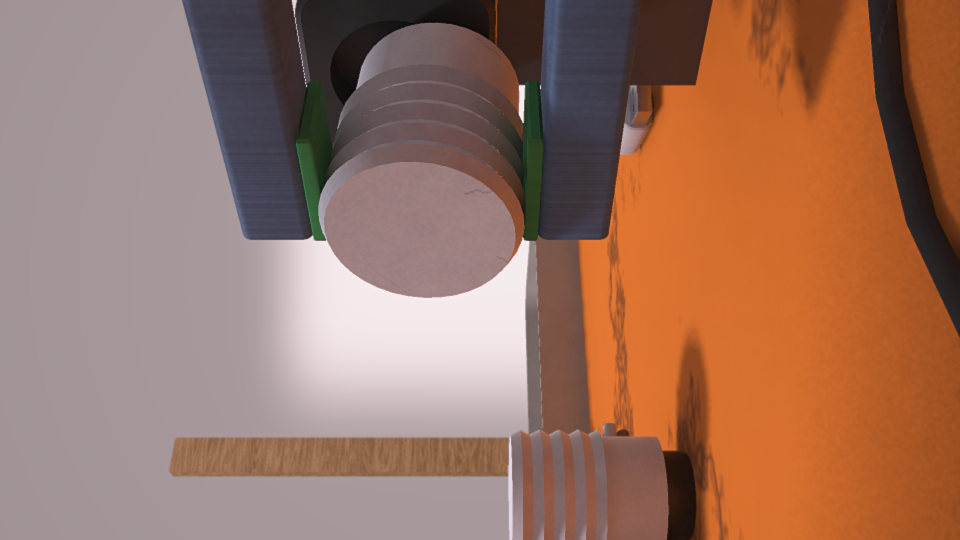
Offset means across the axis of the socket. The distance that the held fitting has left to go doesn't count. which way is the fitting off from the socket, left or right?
right
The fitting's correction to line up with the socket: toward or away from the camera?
Away
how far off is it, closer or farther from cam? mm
closer, 3.6 mm
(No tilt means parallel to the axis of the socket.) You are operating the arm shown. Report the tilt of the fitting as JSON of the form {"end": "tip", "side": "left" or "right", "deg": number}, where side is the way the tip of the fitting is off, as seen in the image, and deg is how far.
{"end": "tip", "side": "right", "deg": 3.1}
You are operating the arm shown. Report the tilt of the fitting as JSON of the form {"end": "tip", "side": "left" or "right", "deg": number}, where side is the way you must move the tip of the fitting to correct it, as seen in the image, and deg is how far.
{"end": "tip", "side": "left", "deg": 3.1}
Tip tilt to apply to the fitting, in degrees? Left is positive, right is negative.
+3.1°
